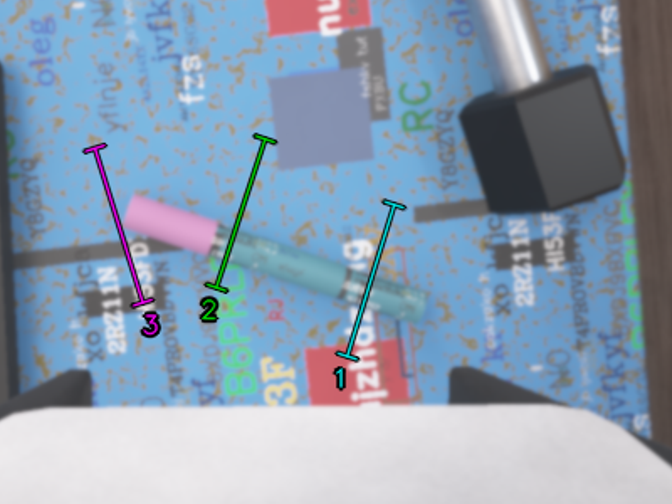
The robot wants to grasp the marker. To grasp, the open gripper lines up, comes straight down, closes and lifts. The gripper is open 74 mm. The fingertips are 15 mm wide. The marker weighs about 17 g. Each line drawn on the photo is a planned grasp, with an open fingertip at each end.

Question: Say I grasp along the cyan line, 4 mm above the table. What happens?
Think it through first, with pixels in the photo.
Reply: Open fingertips: (347, 356) and (394, 204)
Way in: clear.
The fingers overlap it by 12 mm from their tips.
Width at the pads: 15 mm
Once gripped, the pads press on it head-on.
Weight: about 17 g
Center of mass: (274, 259), 46 mm horizontally from the middle of where it's gripped
The pads can hold that.
Answer: It's held firmly, and lifts cleanly.
